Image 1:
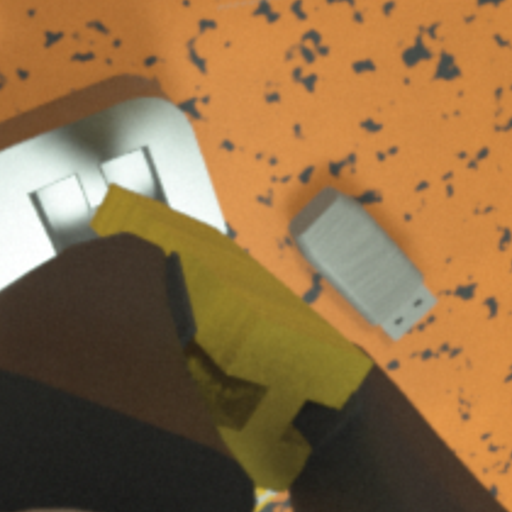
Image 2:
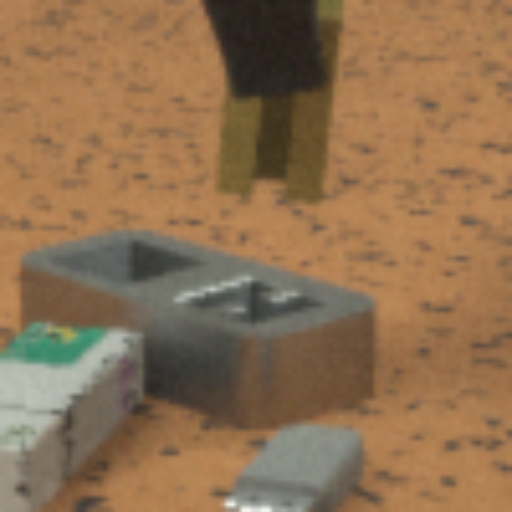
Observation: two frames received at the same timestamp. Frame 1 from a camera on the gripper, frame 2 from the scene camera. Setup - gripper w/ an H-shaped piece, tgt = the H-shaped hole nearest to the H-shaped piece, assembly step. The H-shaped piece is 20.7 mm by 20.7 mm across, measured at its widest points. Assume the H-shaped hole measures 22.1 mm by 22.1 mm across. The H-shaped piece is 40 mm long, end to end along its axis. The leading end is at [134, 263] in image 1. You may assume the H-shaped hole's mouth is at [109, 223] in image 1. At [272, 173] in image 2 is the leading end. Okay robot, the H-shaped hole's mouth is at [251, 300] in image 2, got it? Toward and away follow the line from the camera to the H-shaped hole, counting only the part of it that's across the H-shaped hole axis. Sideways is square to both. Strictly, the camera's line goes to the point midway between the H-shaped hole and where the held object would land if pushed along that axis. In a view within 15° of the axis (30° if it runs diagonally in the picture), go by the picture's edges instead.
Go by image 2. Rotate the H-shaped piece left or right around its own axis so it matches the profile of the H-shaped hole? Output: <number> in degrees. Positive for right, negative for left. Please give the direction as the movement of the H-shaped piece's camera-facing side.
-40
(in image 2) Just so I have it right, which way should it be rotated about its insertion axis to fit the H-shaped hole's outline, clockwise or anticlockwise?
Clockwise
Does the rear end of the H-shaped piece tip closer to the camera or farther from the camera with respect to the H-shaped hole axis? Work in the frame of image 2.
closer
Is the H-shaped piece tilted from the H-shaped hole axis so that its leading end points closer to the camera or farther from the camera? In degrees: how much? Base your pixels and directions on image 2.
farther, 14 deg
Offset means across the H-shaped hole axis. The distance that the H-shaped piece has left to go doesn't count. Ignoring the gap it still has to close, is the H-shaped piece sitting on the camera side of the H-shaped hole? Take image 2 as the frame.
No
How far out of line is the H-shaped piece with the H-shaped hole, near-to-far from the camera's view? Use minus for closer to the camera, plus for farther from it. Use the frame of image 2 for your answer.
+2 mm
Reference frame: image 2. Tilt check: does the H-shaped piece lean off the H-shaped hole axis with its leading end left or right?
left
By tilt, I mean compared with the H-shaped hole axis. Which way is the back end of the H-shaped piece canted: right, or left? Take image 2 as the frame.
It's canted right.
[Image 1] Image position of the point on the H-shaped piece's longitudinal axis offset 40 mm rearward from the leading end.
[273, 414]
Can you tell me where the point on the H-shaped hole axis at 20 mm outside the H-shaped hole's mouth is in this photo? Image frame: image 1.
[127, 271]
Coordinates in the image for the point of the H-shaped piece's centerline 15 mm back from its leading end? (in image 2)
[278, 107]
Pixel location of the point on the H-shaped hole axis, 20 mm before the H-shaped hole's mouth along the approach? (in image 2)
[252, 204]
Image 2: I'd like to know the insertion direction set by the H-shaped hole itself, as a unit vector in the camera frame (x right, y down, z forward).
[0.01, 0.97, 0.23]
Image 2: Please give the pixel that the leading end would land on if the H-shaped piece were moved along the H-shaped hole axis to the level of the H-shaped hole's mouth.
[270, 298]
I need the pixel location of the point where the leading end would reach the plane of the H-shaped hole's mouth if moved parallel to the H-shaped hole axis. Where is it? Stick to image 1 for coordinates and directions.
[109, 201]
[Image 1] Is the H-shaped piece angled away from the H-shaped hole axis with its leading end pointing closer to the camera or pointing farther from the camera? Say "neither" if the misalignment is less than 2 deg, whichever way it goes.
closer
